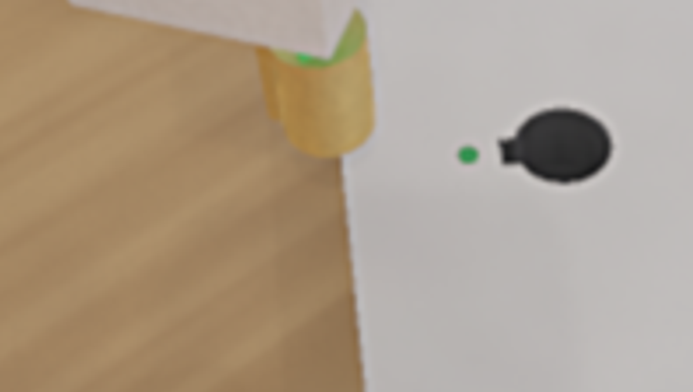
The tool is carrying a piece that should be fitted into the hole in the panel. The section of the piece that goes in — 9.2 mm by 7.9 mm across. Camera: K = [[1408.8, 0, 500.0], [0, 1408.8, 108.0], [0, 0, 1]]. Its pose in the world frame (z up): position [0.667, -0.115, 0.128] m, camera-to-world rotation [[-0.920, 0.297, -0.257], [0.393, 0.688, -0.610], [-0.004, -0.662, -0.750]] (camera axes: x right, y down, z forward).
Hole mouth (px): [562, 145]
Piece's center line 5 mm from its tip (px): [324, 83]
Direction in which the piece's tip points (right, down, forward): [0.00, 0.66, 0.75]
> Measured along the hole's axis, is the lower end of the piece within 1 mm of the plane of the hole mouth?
No
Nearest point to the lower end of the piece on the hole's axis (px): [565, 83]
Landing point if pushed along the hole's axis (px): [339, 184]
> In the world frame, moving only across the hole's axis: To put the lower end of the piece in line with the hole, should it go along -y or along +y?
+y
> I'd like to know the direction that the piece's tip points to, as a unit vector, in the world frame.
[0.00, 0.00, -1.00]
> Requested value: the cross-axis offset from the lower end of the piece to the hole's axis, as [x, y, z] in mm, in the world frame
[-20.3, 3.8, 0.0]
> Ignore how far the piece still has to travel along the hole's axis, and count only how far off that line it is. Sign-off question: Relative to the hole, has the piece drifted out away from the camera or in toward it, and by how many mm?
In toward the camera, 3.3 mm
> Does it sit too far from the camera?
No.
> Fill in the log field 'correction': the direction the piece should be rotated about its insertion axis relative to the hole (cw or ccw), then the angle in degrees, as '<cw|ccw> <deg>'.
ccw 25
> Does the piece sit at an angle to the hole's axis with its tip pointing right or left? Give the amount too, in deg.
0°
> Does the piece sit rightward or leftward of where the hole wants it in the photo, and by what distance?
Leftward, 20.4 mm
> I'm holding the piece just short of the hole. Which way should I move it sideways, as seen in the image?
Right.
